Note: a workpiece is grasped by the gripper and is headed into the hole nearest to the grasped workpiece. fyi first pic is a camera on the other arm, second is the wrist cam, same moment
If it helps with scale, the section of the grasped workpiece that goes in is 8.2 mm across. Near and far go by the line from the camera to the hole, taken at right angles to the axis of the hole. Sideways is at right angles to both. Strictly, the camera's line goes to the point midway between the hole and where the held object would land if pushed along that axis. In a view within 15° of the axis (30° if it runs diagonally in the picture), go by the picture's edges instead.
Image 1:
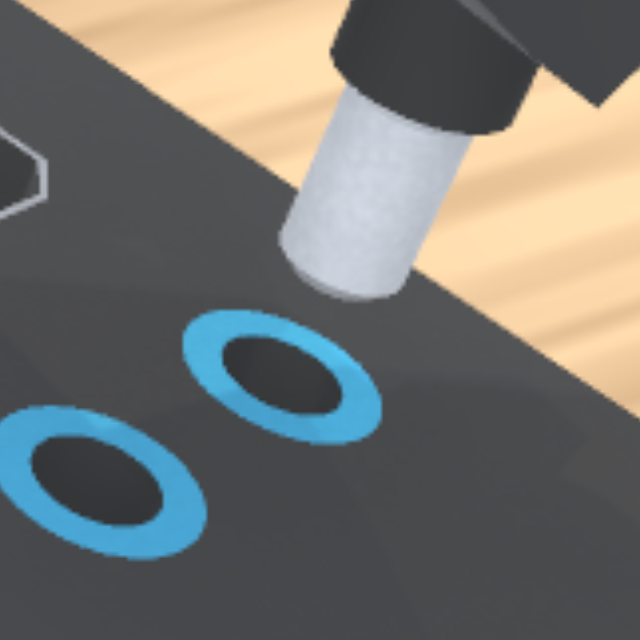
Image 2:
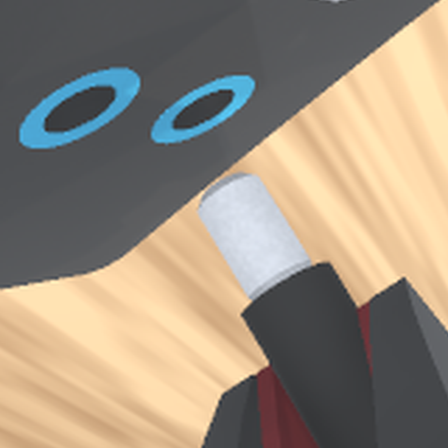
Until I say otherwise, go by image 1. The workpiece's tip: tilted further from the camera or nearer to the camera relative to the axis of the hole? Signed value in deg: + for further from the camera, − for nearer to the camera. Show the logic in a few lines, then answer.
If it were straight, the workpiece would be seen about 62° from end-on
It's seen about 63° from end-on
Its back end leans 63 - 62 = 1° further from the camera, so its tip points nearer to the camera
Answer: -1

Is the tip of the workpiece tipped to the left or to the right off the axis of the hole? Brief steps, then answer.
Tip at [334, 274]
10 mm back along its center line: [396, 138]
If it were straight, that would be at [400, 141]
The difference has a component of 4.4 px to the left
At about 16.84 px/mm, that's 4.4 / 16.84 = 0.3 mm
Its back end leans asin(0.3 / 10) = 2° that way, so its tip points to the right
Answer: Right

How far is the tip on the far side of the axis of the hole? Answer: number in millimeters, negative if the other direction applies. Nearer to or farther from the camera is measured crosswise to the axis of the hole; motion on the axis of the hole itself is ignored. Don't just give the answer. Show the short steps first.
Image 1: tip at [334, 274], hole at [282, 375]
Image 2: tip at [223, 186], hole at [203, 109]
Let g be the gap along the axis, d the offset away from image 1's camera, and s the offset to the right in image 1
s ≈ 0.1 mm
In image 1 it looks 7.0 mm out along the axis: 0.86 g + 0.51 d = 7.0
In image 2 it looks -2.5 mm across the axis (right is positive): 0.75 d - 0.66 s = -2.5
Solving: g = 10.1 mm, d = -3.2 mm
Answer: -3.2
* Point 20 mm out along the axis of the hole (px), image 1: [407, 120]
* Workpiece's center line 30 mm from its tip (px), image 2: [360, 413]
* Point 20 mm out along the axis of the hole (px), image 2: [286, 253]
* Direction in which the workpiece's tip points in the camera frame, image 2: [-0.49, -0.86, 0.12]
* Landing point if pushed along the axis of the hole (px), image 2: [181, 115]
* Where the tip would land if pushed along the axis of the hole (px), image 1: [272, 399]

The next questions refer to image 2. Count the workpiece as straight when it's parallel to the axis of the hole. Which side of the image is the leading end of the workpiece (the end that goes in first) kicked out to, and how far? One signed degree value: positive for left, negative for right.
2°

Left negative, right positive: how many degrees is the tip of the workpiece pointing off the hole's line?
-2°

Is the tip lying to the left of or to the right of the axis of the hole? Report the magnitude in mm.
Left, 2.5 mm

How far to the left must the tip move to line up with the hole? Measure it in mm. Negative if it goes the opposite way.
-2.5
